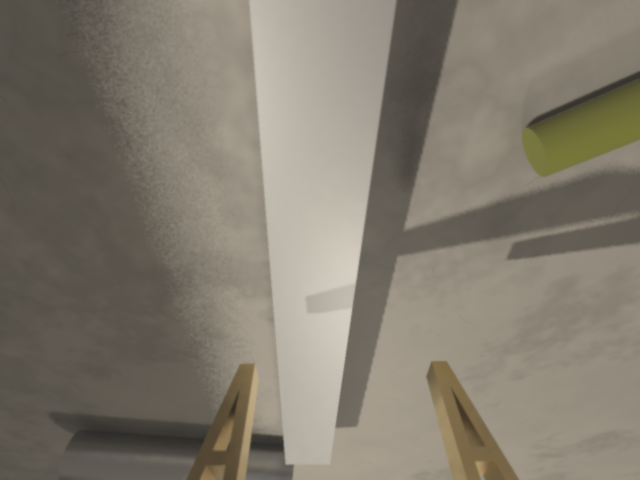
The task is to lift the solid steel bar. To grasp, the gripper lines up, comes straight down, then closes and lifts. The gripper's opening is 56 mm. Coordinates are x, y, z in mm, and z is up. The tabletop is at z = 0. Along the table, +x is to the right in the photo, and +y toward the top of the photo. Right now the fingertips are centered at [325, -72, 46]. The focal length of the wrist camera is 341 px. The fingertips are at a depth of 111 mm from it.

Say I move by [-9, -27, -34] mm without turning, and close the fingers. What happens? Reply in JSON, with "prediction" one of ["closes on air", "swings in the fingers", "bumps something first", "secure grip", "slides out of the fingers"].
{"prediction": "secure grip"}
